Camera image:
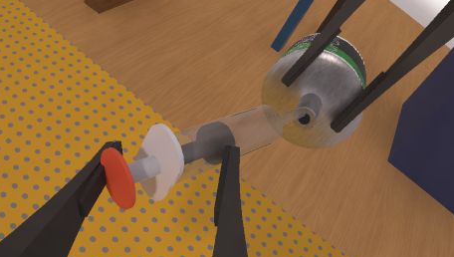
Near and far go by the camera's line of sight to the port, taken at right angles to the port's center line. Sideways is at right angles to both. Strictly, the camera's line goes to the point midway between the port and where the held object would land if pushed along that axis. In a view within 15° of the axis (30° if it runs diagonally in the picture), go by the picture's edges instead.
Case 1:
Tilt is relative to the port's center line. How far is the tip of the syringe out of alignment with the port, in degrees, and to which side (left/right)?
27 degrees, right

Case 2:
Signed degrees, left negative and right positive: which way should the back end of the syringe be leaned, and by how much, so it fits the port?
+27°

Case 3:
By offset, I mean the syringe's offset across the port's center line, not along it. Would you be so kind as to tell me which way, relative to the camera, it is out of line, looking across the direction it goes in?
Toward the camera

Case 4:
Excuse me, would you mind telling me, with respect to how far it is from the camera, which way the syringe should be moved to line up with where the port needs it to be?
Farther from the camera

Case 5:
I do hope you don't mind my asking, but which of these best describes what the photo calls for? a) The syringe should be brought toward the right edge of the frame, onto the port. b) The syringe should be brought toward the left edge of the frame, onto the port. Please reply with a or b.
a

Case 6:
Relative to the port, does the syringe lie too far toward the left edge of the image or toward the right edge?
It lies too far toward the left edge.

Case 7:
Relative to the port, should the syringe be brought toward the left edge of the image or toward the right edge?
It should be brought toward the right edge.
